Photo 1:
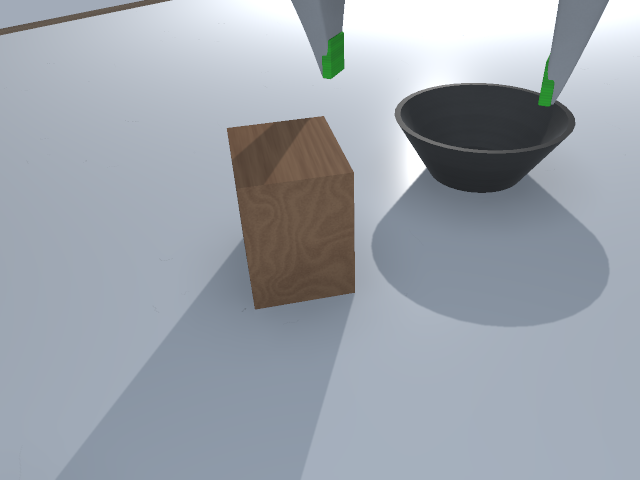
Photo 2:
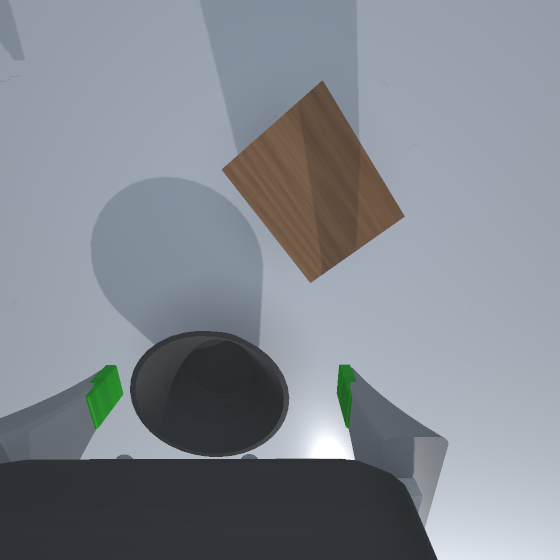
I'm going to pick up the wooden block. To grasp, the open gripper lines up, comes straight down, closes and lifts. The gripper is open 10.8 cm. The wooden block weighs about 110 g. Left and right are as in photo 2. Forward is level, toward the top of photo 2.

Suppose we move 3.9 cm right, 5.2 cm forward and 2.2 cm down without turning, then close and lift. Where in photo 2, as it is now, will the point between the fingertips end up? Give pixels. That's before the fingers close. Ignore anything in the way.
(306, 266)

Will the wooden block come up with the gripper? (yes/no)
no
